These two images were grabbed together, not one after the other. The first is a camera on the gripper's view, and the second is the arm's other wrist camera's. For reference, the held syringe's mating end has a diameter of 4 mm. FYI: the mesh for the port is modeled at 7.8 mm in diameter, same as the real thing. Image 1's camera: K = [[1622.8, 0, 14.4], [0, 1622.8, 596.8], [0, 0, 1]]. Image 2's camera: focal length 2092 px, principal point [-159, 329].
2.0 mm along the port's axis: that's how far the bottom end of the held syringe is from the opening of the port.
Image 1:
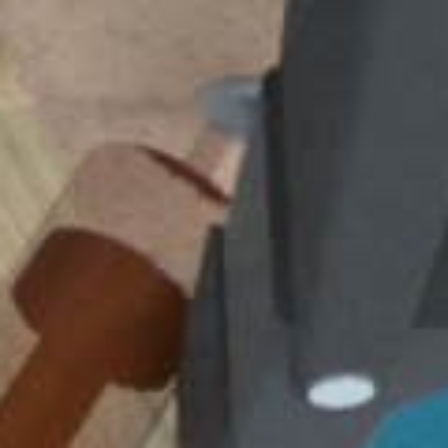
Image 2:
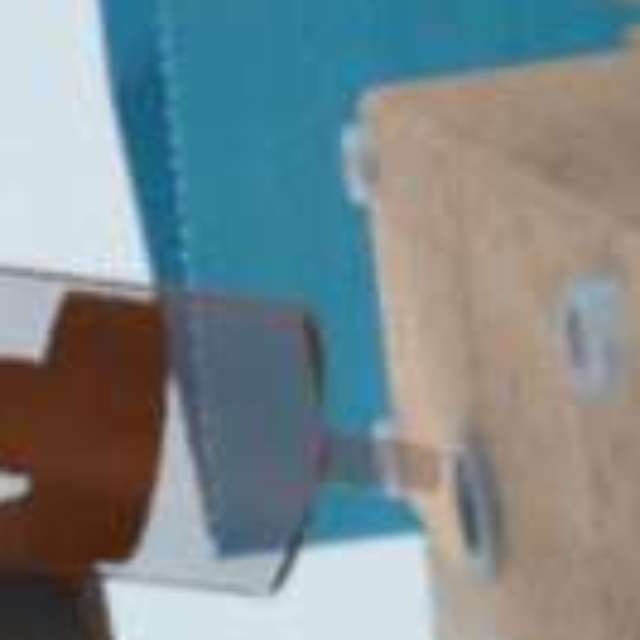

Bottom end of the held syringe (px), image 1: [220, 131]
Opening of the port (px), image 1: [253, 118]
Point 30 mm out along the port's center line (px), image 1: [198, 372]
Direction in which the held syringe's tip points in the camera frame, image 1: [0.51, -0.82, 0.24]
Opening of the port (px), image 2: [466, 505]
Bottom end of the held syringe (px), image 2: [435, 471]
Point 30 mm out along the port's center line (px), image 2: [45, 559]
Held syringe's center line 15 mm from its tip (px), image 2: [226, 444]
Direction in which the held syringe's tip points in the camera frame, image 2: [0.99, 0.13, 0.05]
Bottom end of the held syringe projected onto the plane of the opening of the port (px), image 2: [464, 467]
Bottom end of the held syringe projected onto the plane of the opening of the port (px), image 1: [224, 115]

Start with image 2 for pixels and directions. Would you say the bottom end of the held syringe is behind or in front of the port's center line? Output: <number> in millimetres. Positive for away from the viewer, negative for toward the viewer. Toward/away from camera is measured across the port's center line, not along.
-1.6

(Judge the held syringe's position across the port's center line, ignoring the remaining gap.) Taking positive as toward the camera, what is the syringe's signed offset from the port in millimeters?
+1.6 mm

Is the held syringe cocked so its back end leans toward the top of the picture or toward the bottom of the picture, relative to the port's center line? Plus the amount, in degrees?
Up, 14 deg

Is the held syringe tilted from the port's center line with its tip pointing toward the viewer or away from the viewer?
Away

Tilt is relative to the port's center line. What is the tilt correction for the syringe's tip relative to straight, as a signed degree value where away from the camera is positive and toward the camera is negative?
-10°

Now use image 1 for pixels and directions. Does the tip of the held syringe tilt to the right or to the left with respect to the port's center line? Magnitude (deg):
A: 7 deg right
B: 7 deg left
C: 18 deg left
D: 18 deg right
D

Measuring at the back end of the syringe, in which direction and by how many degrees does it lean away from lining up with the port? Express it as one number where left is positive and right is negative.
+18°
